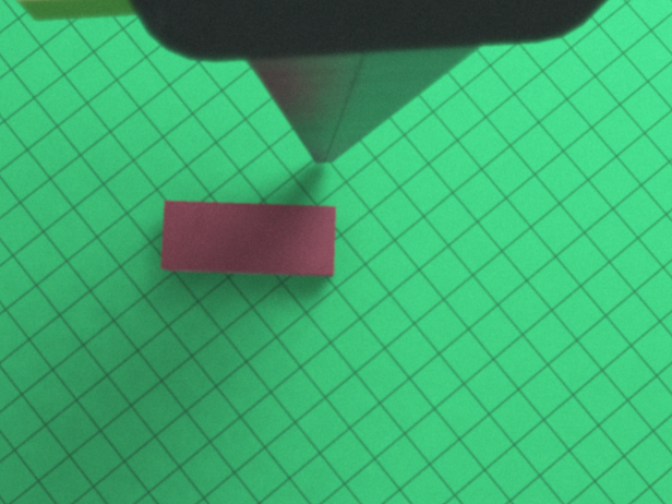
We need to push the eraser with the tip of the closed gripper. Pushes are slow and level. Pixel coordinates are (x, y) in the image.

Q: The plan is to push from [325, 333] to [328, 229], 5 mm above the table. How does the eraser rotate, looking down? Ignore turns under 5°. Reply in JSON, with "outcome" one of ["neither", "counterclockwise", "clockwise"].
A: {"outcome": "counterclockwise"}
